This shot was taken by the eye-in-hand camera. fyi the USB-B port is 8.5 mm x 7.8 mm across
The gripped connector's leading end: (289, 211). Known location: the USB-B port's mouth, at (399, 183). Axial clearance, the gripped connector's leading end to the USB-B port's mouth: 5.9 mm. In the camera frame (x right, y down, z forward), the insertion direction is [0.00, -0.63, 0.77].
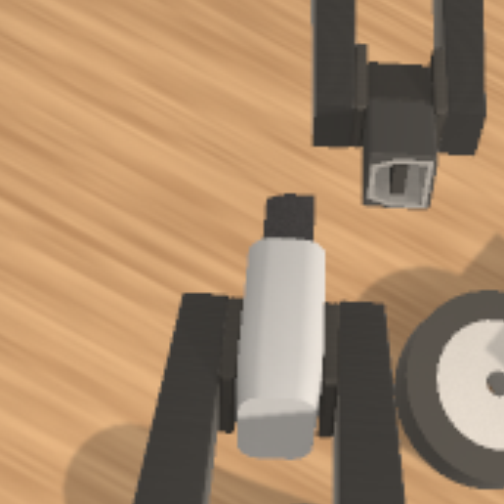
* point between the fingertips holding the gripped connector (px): (282, 326)
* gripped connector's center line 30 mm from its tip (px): (279, 377)
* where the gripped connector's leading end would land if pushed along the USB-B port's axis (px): (291, 184)
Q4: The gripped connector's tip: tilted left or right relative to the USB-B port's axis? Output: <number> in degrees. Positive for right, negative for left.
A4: 0
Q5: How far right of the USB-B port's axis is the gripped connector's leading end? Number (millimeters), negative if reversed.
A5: -16.9
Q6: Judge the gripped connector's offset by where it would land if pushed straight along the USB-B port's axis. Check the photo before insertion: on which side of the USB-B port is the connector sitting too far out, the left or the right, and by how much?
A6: The left, 16.9 mm
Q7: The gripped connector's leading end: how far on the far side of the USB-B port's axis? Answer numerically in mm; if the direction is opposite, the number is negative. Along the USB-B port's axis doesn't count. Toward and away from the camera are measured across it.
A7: 0.3
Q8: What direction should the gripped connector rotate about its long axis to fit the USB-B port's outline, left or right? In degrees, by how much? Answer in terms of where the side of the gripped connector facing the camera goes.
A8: 0°
